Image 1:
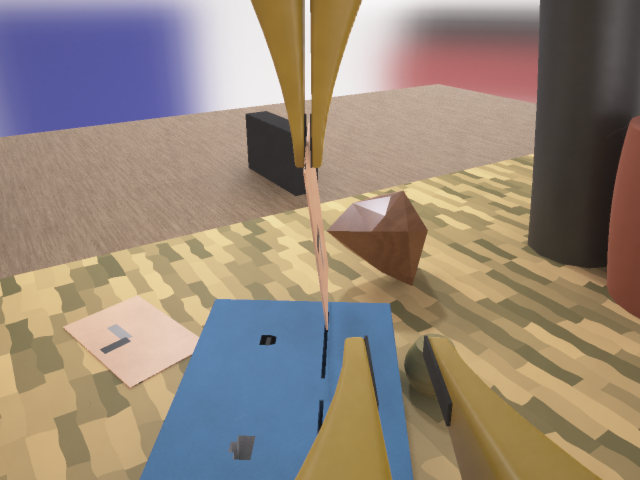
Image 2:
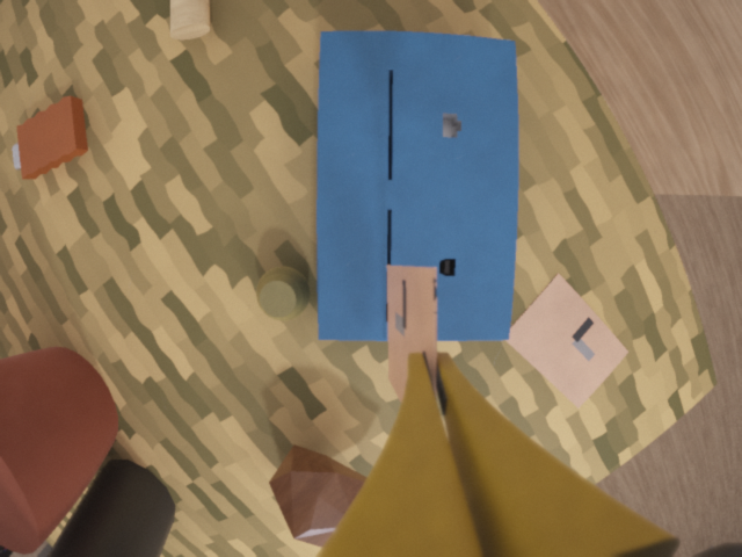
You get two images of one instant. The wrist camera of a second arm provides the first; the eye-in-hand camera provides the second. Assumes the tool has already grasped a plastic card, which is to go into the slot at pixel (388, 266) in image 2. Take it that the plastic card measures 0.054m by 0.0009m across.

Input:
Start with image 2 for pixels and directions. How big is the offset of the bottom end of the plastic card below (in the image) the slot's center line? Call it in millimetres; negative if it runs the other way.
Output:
+25.0
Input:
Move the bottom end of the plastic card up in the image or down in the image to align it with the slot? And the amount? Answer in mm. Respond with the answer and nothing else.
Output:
25.0 mm up
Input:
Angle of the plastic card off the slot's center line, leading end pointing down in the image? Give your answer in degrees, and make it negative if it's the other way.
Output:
+8
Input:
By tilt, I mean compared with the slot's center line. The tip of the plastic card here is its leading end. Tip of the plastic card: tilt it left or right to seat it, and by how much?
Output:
Right by 6°
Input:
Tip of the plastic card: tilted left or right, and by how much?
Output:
Left by 6°
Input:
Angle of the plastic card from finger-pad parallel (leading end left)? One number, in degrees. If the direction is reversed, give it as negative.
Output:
+6
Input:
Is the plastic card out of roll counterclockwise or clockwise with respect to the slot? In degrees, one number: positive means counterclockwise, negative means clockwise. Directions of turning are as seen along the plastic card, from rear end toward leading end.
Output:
+1
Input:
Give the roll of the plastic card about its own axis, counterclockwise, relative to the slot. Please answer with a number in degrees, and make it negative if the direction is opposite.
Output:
+1
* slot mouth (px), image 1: (325, 341)
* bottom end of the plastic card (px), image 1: (327, 295)
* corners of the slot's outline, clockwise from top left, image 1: (325, 312), (328, 312), (325, 377), (321, 377)
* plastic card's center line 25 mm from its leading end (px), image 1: (322, 256)
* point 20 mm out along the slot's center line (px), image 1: (325, 307)
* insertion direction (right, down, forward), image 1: [0.00, 0.90, 0.43]
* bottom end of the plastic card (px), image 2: (388, 323)
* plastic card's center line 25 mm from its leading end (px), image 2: (397, 332)
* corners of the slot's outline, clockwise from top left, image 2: (387, 210), (391, 210), (389, 320), (386, 320)
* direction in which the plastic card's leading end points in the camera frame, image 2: [-0.10, -0.04, 0.99]
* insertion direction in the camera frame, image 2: [0.01, -0.18, 0.98]
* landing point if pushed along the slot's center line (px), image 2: (387, 316)
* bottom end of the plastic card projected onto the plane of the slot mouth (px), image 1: (327, 313)
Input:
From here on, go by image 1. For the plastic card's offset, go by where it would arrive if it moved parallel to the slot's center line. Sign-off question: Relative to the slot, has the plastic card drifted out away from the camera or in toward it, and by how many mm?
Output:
Out away from the camera, 25.0 mm
